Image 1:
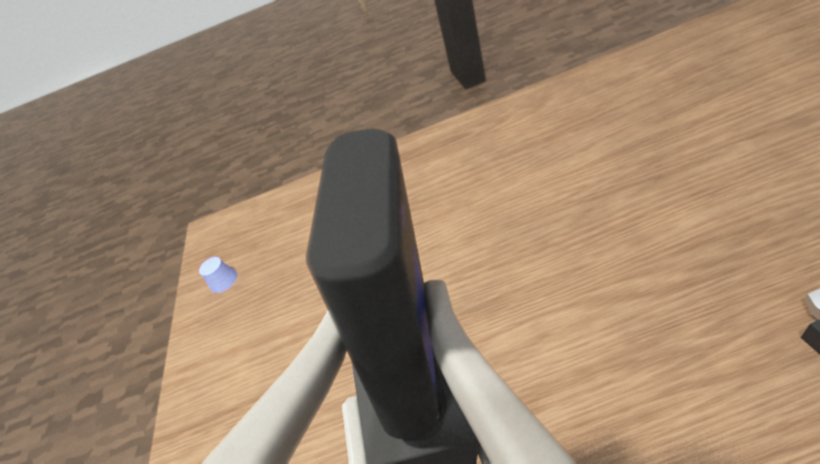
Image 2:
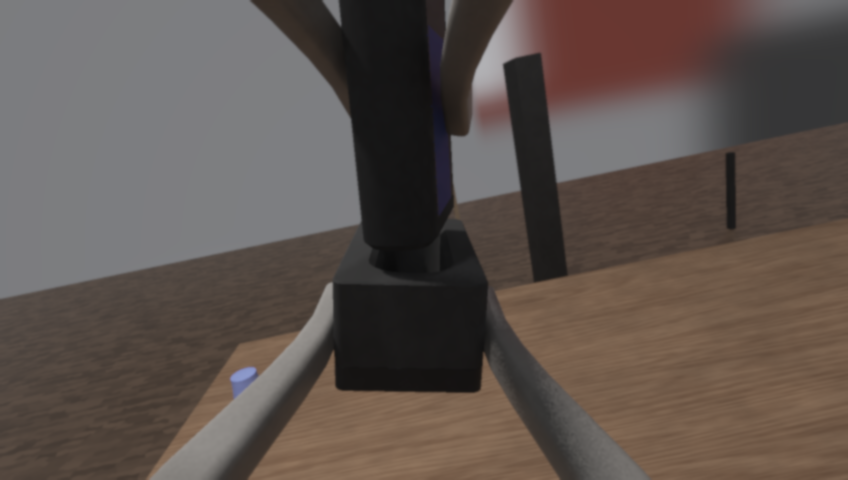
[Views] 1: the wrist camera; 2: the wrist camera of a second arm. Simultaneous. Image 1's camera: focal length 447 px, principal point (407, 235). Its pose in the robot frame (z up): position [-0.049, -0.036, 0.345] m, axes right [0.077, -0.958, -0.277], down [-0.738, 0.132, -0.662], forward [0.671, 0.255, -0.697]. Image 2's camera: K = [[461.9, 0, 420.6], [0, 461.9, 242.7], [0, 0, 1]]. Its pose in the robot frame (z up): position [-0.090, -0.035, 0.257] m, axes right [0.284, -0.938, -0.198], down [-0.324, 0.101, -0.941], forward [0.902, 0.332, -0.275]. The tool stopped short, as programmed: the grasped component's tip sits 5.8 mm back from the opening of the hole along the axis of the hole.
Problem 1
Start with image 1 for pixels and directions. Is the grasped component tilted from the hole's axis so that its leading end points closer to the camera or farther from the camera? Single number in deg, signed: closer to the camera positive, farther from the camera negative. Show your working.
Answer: Leading end at (408, 365)
50 mm back along its center line: (372, 245)
If it were straight, that would be at (394, 240)
The difference has a component of 2.3 px closer to the camera
At about 3.3 px/mm, that's 2.3 / 3.3 = 0.7 mm
Its back end leans asin(0.7 / 50) = 1° that way, so its leading end points farther from the camera
=> -1
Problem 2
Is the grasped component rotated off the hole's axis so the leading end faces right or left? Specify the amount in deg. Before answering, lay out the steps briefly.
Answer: Leading end at (408, 365)
50 mm back along its center line: (372, 245)
If it were straight, that would be at (394, 240)
The difference has a component of 21.9 px left
At about 4.77 px/mm, that's 21.9 / 4.77 = 4.6 mm
Its back end leans asin(4.6 / 50) = 5° that way, so its leading end points right
=> Right, 5°
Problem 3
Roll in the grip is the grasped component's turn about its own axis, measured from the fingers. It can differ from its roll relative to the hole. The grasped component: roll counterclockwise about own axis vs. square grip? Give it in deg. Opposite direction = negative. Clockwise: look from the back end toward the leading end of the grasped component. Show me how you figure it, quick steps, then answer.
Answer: Across its leading end, its midline runs from (386, 367) to (429, 363)
Square in the fingers, that would run from (386, 367) to (429, 363)
So it's rolled about 0°
=> 0
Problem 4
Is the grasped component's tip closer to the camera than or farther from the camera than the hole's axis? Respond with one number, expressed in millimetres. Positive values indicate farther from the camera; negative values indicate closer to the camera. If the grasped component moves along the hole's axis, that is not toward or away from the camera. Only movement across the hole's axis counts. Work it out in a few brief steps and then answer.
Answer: Image 1: leading end at (408, 365), hole at (402, 359)
Image 2: leading end at (415, 226), hole at (411, 242)
Let g be the gap along the axis, d the offset away from image 1's camera, and s the offset to the right in image 1
s ≈ 1.4 mm
In image 1 it looks -2.0 mm out along the axis: 0.52 g + 0.85 d - 0.01 s = -2.0
In image 2 it looks 4.0 mm out along the axis: 0.96 g + 0.27 d - 0.03 s = 4.0
Solving: g = 5.9 mm, d = -5.9 mm
=> -5.9
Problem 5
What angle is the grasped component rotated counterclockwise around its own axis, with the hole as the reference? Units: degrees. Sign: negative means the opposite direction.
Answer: -11
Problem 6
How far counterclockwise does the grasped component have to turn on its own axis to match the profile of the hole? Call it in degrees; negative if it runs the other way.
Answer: 11
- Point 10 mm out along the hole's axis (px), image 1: (400, 340)
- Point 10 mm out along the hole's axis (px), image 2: (412, 203)
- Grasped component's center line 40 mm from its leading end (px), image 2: (402, 43)
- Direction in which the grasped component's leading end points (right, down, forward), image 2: [0.07, 0.96, 0.28]
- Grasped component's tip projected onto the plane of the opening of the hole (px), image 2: (414, 249)
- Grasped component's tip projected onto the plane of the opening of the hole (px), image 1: (409, 375)
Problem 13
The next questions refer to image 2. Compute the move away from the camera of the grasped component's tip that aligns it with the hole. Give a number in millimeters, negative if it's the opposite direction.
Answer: 6.0
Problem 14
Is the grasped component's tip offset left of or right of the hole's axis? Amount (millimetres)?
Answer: Right, 0.7 mm
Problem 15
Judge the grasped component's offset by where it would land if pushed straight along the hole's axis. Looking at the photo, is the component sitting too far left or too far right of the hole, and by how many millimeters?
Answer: Too far right, 0.7 mm
